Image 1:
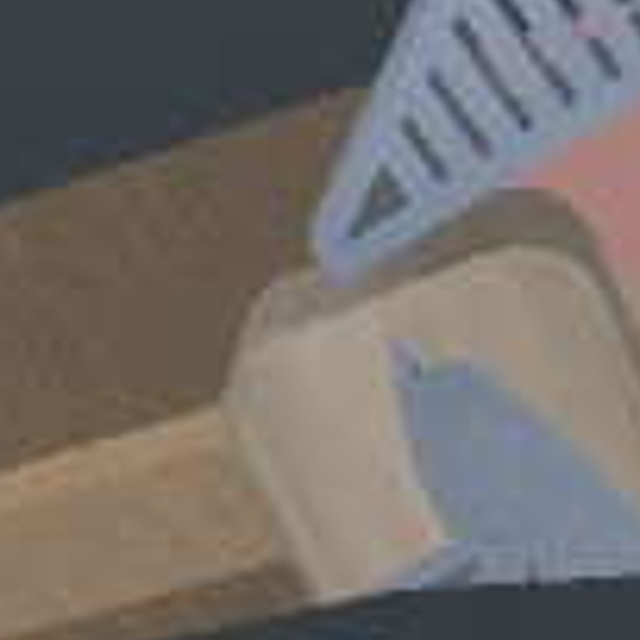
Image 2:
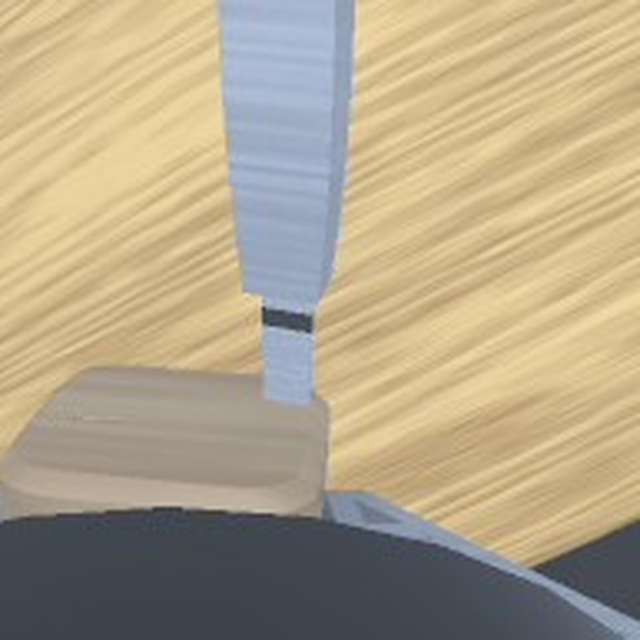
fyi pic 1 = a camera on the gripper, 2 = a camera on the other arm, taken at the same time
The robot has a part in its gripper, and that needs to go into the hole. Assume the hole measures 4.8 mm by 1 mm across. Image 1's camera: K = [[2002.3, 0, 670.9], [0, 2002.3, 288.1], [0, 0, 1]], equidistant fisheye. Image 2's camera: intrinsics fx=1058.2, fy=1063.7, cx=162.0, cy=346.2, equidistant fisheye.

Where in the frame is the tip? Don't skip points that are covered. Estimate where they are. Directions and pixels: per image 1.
[395, 364]
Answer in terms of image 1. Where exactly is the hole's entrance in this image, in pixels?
[515, 529]
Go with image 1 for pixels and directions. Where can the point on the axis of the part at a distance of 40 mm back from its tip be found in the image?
[555, 559]
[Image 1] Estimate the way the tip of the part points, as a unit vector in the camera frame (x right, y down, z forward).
[-0.35, -0.24, 0.90]
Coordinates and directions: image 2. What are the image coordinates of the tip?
[286, 400]
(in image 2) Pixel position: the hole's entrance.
[97, 419]
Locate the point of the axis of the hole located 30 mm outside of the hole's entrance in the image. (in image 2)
[96, 97]
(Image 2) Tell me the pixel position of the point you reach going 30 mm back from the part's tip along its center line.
[288, 93]
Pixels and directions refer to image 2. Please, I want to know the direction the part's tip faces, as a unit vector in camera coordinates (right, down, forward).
[0.06, 0.83, 0.56]
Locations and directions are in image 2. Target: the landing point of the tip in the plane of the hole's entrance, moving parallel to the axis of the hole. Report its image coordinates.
[285, 426]
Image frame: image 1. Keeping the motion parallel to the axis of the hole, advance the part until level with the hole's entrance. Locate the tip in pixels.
[396, 351]
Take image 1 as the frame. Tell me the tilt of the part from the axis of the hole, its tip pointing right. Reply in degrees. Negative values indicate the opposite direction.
-15.4
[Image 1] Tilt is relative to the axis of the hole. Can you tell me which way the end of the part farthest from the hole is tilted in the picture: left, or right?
Right
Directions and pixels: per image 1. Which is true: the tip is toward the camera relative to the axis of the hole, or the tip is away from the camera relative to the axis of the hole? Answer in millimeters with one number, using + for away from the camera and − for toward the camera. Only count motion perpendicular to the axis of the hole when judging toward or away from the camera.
-14.9
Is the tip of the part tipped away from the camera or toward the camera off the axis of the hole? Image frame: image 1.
away
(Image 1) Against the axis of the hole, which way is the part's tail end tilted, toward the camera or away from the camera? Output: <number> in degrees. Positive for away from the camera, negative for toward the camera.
-6.8
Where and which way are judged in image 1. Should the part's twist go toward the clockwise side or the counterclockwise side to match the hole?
counterclockwise
